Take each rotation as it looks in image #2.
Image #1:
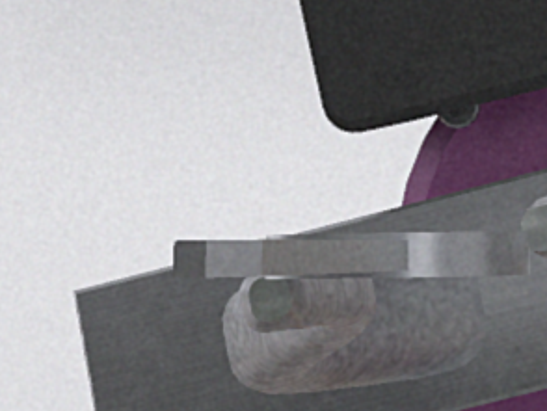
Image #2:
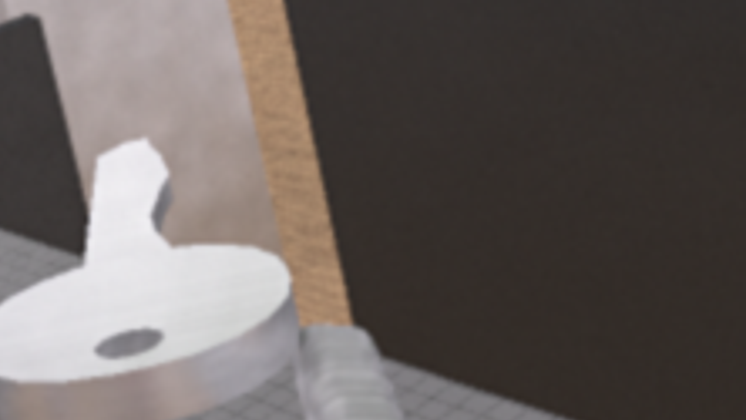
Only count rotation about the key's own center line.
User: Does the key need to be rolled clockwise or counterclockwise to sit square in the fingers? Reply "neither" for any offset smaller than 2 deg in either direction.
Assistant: Clockwise
